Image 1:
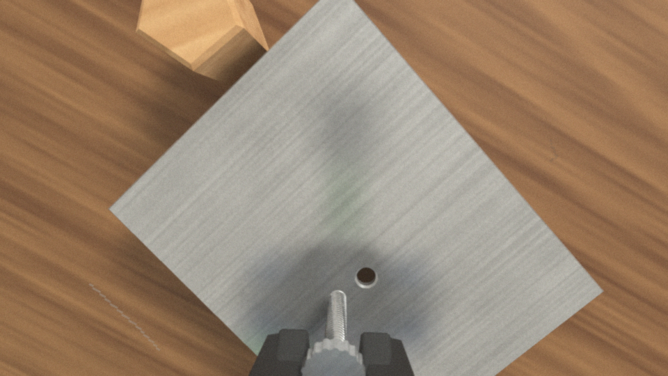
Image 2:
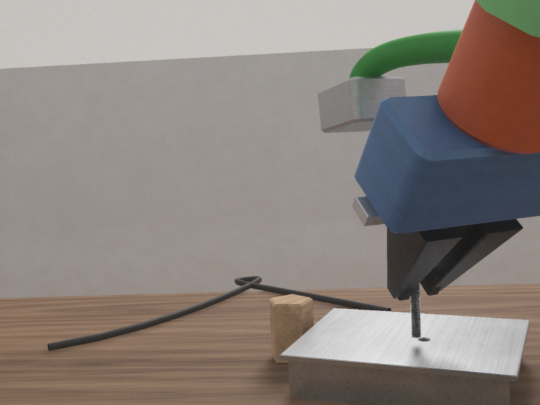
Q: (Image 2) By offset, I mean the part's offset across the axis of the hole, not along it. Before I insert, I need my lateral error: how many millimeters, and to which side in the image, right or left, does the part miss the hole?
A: 3.8 mm, left

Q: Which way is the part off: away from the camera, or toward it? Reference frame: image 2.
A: toward

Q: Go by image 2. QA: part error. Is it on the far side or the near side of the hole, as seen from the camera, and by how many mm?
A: Near side, 8.3 mm

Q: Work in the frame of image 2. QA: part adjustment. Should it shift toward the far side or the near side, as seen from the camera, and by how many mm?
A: Far side, 8.3 mm
